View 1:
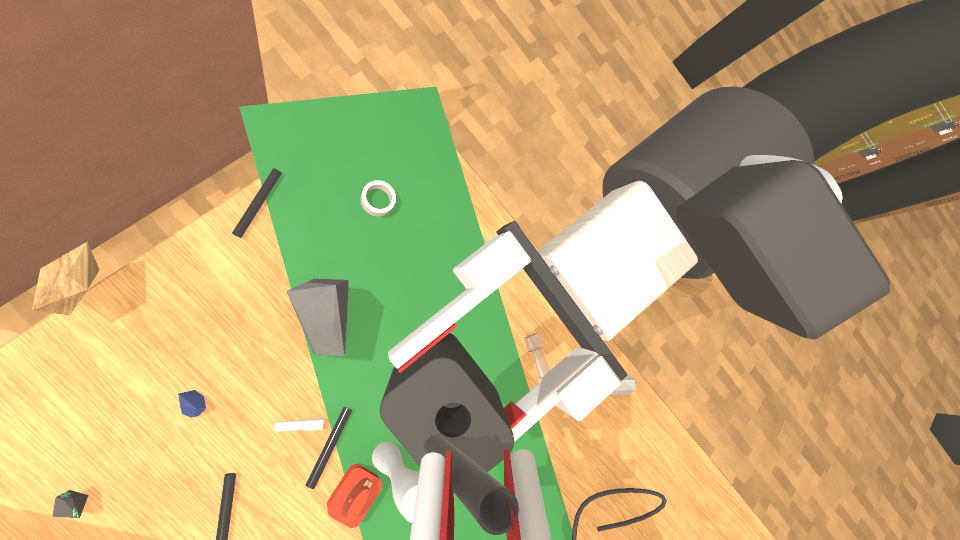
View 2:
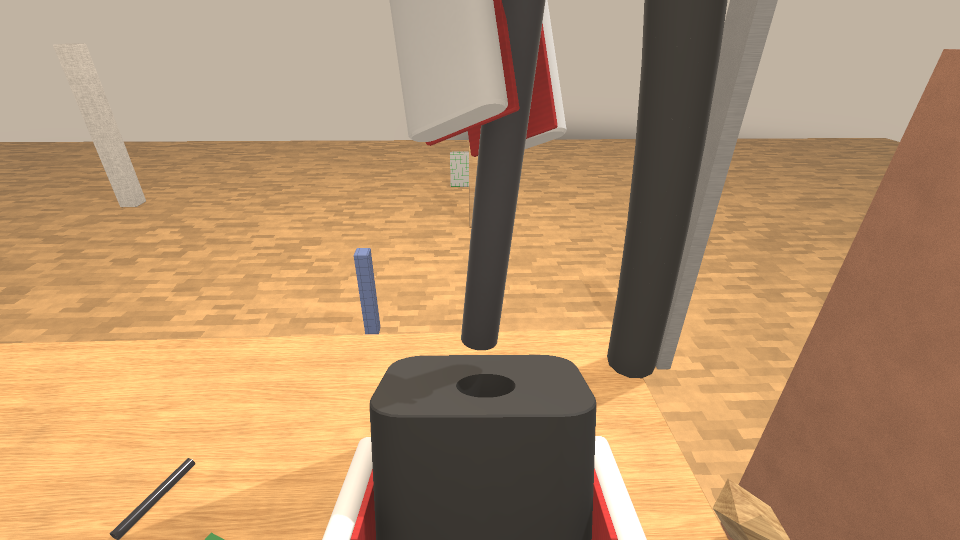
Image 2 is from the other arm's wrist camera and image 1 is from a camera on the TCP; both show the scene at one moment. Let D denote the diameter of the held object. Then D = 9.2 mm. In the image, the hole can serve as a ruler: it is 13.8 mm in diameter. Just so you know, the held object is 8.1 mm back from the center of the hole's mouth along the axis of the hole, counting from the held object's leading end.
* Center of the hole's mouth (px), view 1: [453, 420]
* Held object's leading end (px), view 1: [435, 447]
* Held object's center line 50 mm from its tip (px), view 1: [468, 481]
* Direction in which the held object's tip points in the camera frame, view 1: [-0.26, 0.19, 0.95]
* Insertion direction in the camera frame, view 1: [-0.08, -0.09, 0.99]
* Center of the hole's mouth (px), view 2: [485, 385]
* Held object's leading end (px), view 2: [479, 339]
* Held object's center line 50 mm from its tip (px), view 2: [503, 133]
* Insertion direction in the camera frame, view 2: [0.01, 0.99, 0.16]
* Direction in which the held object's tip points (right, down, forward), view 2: [-0.09, 0.88, 0.46]
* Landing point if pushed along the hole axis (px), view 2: [479, 370]
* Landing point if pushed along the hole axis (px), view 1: [435, 438]
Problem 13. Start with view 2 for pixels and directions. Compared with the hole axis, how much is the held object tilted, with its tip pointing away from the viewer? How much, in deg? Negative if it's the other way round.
18
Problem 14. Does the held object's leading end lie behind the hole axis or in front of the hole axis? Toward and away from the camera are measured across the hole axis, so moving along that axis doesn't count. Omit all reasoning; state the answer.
Behind
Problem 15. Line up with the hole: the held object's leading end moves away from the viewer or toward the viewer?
Toward
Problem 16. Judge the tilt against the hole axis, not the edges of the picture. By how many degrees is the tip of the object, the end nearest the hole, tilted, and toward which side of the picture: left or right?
6° to the left
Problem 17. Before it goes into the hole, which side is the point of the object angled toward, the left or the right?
It's angled toward the left.
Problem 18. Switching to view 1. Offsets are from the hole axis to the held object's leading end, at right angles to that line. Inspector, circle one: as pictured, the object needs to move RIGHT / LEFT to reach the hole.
Right
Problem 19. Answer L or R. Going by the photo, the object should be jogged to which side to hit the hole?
R
